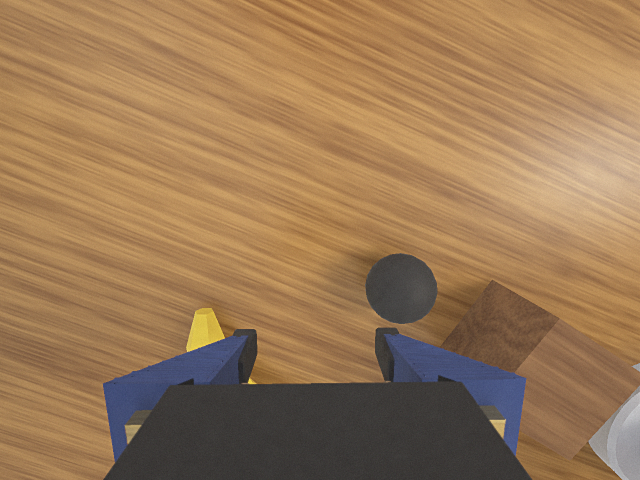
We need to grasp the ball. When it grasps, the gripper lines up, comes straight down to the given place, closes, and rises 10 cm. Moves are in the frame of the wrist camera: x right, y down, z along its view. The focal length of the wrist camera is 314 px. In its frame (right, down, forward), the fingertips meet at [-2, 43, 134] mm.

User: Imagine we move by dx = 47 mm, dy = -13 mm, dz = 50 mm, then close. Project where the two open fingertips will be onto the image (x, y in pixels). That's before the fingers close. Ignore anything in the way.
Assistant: [355, 291] and [440, 290]

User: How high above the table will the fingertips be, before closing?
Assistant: 20 mm

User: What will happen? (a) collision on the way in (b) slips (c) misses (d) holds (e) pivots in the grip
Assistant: d

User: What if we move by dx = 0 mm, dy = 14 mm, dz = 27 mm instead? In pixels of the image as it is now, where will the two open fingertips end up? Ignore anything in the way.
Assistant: [267, 352] and [365, 351]

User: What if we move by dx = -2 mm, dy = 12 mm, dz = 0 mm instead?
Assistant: [251, 370] and [369, 369]

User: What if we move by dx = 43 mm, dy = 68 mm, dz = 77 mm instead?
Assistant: [344, 406] and [418, 405]
